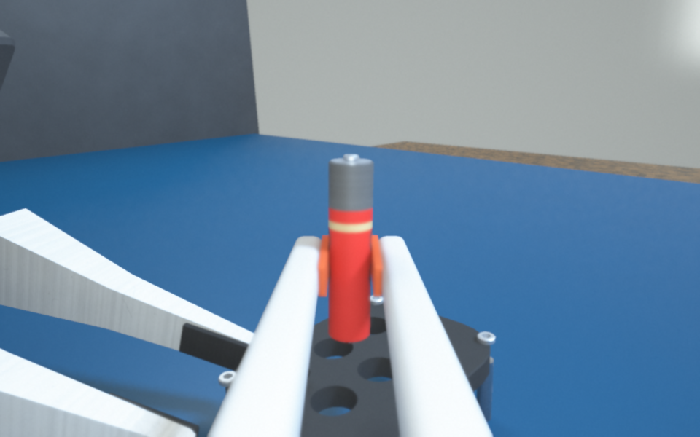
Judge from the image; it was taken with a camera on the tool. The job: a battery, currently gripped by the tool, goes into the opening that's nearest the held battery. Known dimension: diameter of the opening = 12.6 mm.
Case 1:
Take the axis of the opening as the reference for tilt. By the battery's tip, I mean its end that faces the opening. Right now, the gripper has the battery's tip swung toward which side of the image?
Left
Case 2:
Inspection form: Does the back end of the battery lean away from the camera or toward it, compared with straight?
The back end leans 2° away from the camera.
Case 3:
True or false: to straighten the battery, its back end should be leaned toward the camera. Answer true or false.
true
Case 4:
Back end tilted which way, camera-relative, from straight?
Away from the camera.
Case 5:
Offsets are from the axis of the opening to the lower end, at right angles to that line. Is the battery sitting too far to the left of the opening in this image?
No
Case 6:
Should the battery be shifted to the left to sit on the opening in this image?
Yes
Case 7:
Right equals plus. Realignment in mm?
-4.9 mm
